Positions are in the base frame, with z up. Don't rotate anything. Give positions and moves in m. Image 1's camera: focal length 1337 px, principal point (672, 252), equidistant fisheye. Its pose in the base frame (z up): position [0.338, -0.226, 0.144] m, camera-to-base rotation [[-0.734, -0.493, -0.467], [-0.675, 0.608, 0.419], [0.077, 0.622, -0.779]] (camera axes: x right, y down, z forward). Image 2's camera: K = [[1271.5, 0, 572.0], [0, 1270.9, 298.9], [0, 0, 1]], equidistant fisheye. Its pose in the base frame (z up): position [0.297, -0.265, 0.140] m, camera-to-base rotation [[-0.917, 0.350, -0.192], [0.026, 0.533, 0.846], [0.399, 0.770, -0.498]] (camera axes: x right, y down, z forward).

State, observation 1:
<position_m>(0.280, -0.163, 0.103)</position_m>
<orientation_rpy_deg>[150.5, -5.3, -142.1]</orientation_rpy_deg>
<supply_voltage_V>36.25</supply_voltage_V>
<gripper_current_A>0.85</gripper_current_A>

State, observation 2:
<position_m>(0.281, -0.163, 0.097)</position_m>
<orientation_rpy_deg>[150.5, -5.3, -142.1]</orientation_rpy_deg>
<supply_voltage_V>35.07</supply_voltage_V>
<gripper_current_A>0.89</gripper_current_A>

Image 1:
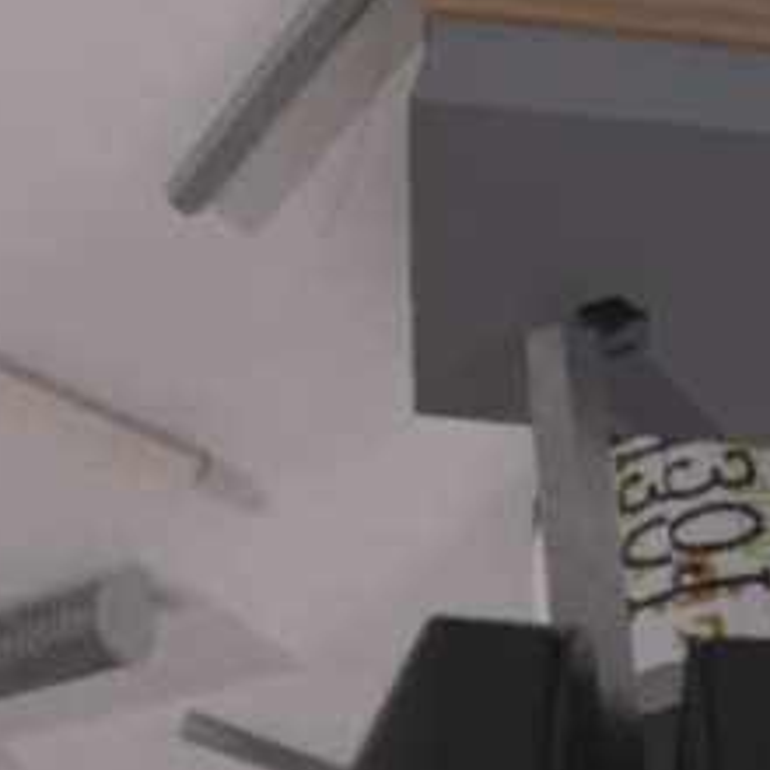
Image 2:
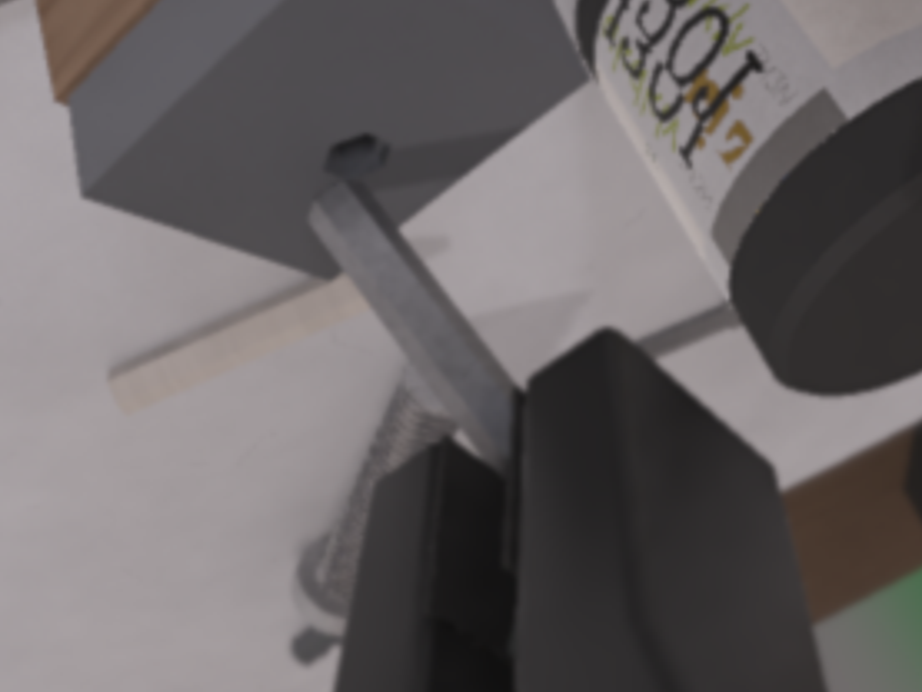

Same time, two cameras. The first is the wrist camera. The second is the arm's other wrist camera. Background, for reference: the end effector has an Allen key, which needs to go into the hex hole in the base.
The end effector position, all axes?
(0.281, -0.163, 0.097)
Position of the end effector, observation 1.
(0.280, -0.163, 0.103)
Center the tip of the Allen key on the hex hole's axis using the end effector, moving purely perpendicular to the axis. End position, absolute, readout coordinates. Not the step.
(0.278, -0.165, 0.097)
